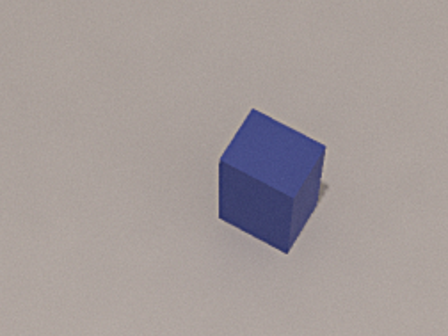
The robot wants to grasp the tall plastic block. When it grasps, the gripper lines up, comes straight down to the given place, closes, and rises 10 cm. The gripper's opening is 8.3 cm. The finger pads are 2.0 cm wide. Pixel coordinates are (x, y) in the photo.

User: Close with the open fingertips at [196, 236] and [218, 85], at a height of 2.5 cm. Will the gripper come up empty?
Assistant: Yes
